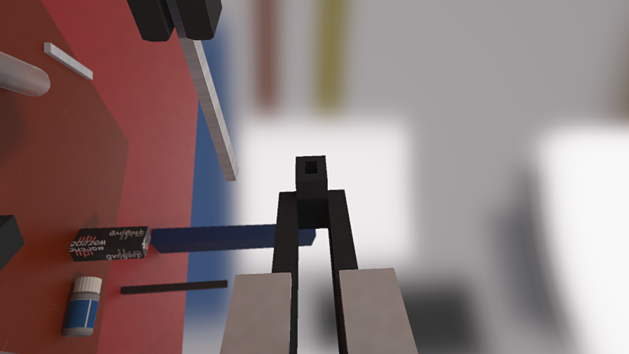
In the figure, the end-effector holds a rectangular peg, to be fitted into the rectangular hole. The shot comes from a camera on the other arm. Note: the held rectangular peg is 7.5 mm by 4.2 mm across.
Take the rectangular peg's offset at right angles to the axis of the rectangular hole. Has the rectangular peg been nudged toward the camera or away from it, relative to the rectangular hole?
Toward it

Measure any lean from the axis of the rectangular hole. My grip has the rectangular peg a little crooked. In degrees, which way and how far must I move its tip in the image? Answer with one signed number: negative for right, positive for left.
4°

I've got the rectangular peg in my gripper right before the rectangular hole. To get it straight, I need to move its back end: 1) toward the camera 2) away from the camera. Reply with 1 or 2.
1

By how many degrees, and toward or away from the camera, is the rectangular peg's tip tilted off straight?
4 degrees, toward the camera.

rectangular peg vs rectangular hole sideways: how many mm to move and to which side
33.1 mm, right

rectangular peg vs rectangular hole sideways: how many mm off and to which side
33.1 mm, left
